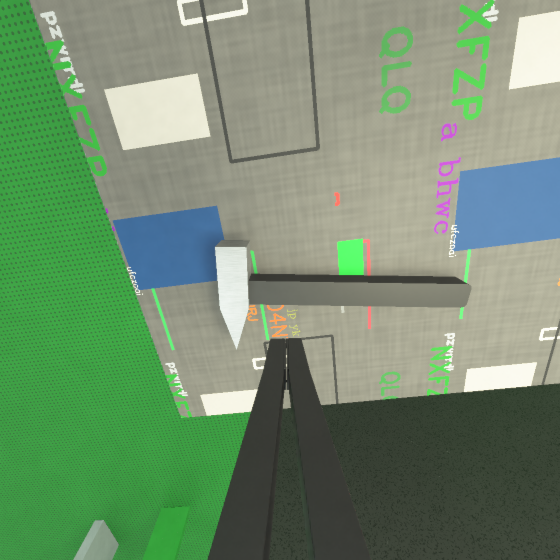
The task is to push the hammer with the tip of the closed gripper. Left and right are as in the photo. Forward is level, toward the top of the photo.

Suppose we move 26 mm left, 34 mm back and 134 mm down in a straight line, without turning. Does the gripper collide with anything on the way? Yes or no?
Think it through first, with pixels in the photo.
Path of the gripper's tip: (286, 347) to (258, 295)
Height above the table: 142 mm to 8 mm
After 129 mm, a finger hits the hammer at (258, 293).
Answer: Yes
